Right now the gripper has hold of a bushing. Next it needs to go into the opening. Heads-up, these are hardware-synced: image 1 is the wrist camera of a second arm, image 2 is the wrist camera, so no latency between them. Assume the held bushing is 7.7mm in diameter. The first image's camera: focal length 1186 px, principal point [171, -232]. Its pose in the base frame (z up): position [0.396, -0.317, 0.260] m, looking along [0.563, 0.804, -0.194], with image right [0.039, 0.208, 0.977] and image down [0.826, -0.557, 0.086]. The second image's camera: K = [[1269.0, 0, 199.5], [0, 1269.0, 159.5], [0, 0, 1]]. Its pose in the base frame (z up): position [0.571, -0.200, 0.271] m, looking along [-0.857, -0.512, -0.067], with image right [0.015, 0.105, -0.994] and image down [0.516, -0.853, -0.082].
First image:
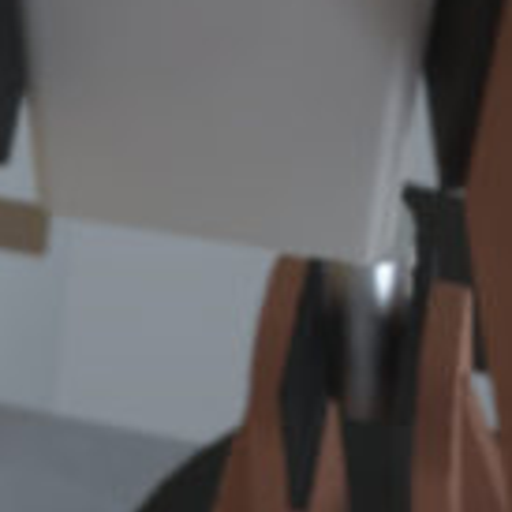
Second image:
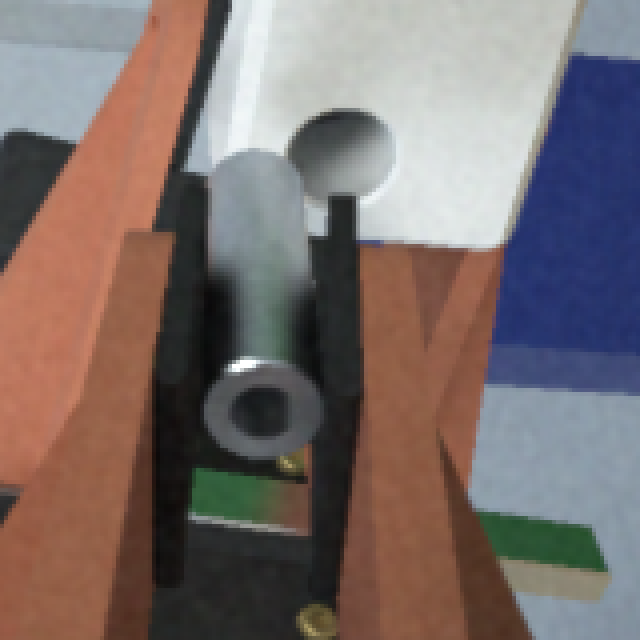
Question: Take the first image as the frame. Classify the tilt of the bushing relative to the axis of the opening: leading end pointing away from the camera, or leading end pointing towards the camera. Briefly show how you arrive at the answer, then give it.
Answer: Leading end at [368, 225]
20 mm back along its center line: [365, 344]
If it were straight, that would be at [349, 351]
The difference has a component of 9.3 px away from the camera
At about 9.97 px/mm, that's 9.3 / 9.97 = 0.9 mm
Its back end leans asin(0.9 / 20) = 3° that way, so its leading end points towards the camera
=> Towards
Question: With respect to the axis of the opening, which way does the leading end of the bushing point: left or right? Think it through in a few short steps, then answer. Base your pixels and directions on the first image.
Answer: Leading end at [368, 225]
20 mm back along its center line: [365, 344]
If it were straight, that would be at [349, 351]
The difference has a component of 15.9 px right
At about 10.68 px/mm, that's 15.9 / 10.68 = 1.5 mm
Its back end leans asin(1.5 / 20) = 4° that way, so its leading end points left
=> Left
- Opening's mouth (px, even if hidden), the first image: [268, 160]
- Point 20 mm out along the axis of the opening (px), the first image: [259, 299]
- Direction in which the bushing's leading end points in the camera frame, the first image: [-0.09, -0.80, -0.59]
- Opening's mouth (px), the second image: [342, 160]
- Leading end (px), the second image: [254, 191]
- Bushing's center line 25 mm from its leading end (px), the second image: [262, 389]
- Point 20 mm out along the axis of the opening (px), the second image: [382, 301]
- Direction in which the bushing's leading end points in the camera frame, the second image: [0.02, -0.47, 0.88]
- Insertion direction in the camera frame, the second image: [-0.05, -0.52, 0.85]
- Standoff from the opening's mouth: 8.8 mm
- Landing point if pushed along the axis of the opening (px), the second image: [245, 135]
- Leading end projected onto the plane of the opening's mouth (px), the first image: [378, 160]
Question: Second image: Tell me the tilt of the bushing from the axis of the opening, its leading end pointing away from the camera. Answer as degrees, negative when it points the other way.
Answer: 4
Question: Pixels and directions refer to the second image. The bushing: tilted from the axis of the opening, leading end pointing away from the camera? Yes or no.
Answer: Yes
